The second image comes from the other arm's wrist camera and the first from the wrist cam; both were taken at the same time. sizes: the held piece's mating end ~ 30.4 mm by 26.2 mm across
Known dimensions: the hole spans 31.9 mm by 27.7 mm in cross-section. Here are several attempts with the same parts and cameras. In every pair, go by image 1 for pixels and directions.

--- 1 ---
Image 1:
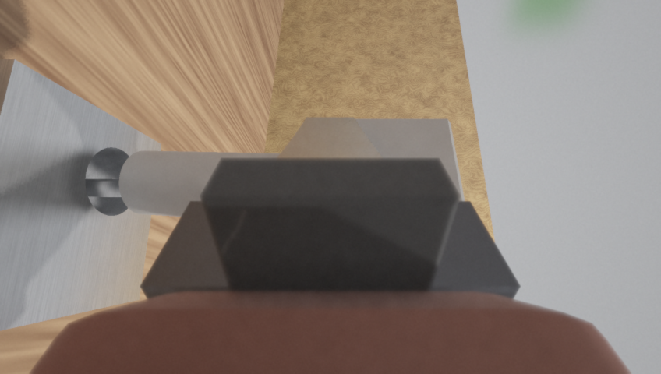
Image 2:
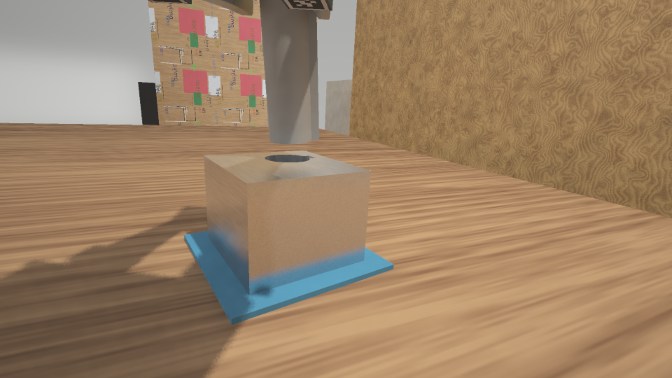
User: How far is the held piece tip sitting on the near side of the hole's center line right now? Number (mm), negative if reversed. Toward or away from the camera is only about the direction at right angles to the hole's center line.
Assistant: -2.5
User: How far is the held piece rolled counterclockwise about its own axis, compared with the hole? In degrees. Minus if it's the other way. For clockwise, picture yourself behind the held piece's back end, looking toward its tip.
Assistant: -29
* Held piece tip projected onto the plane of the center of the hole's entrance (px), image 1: (119,182)
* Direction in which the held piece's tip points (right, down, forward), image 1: [-0.99, -0.04, 0.16]

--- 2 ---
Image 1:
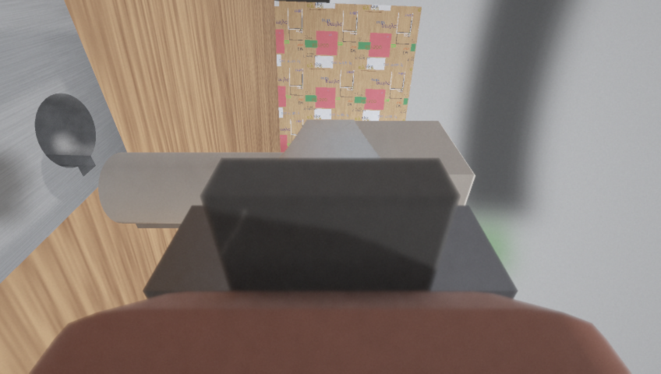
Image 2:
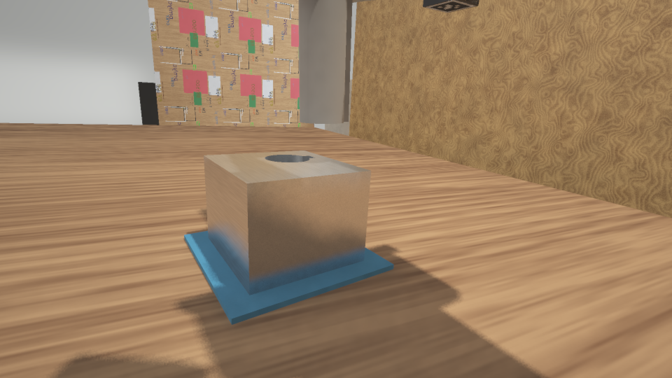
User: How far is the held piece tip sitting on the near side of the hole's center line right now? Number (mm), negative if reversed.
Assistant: 4.8
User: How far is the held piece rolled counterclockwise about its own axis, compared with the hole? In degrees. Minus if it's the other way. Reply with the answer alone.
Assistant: 0
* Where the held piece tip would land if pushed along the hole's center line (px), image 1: (60,186)
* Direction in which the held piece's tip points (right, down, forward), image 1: [-1.00, 0.00, 0.00]

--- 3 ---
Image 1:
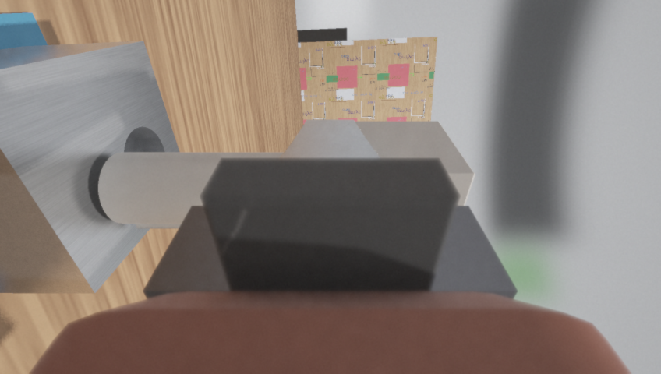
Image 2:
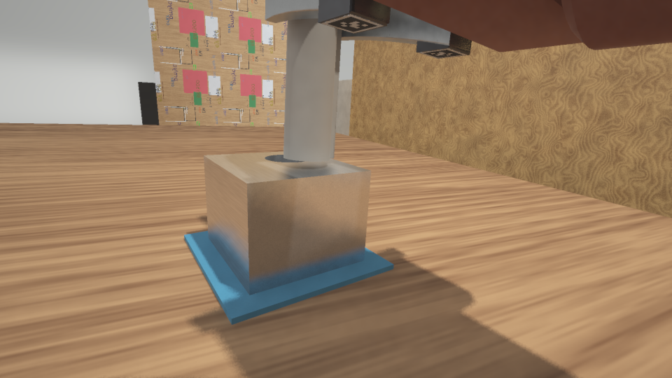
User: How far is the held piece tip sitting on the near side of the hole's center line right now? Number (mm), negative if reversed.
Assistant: 19.3
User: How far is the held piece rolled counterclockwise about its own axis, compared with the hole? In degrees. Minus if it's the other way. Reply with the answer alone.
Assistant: 5
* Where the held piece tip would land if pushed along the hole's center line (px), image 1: (115,188)
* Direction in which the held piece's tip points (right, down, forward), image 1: [-1.00, 0.00, 0.00]
